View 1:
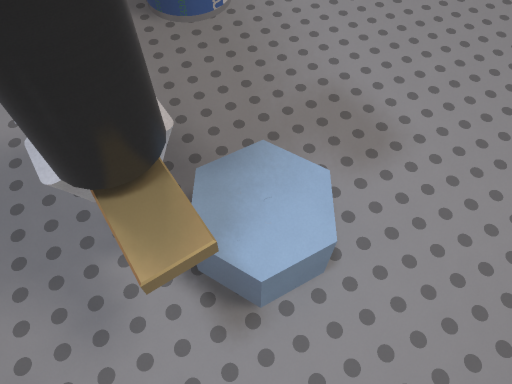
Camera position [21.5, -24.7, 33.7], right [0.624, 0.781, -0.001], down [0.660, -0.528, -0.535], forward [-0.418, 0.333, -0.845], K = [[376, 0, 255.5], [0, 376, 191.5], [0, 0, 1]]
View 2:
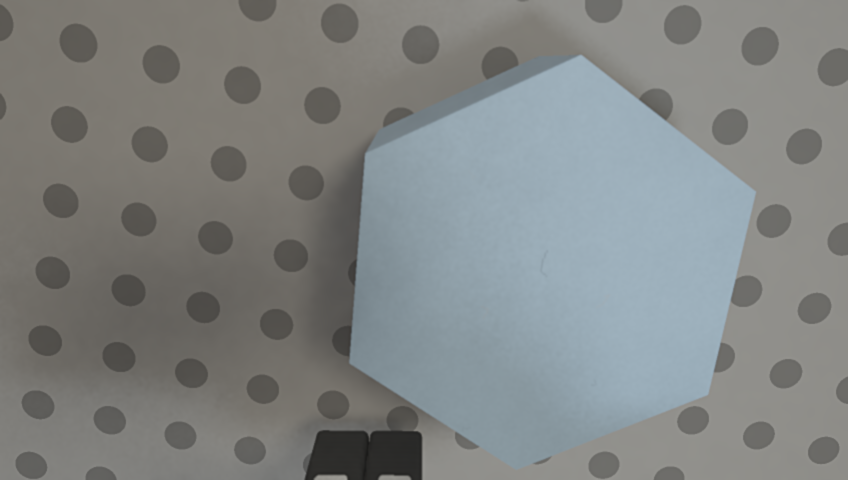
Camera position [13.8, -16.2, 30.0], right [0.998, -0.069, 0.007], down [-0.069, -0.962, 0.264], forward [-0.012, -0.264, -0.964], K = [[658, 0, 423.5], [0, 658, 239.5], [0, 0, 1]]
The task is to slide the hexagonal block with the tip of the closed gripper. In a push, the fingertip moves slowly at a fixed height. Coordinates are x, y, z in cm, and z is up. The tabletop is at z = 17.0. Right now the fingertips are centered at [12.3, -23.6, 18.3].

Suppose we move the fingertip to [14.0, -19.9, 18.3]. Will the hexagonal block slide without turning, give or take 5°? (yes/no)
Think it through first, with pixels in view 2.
The push goes from [369, 449] to [440, 269].
In view 2, it goes mostly up.
The center of mass is at [528, 249]. Projected to the push's height, it's at [525, 244].
The push's line passes left of the center of mass.
Pushing up, left of the center of mass, turns it clockwise.
Answer: no

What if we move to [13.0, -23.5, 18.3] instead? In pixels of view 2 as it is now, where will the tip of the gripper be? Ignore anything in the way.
[405, 441]
